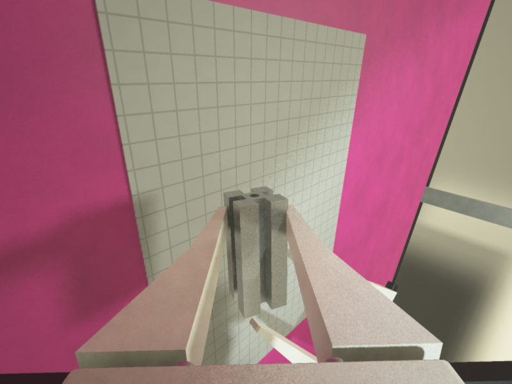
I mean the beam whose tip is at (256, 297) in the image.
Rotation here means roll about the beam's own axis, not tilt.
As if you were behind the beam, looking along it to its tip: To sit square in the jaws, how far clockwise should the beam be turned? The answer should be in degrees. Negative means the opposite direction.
+23
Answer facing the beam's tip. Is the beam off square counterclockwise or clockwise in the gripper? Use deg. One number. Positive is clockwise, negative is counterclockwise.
+23
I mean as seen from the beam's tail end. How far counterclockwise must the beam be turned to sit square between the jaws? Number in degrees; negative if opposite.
-23
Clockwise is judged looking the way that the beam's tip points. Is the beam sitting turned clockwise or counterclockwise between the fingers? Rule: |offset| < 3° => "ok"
counterclockwise
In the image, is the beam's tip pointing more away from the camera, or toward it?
away
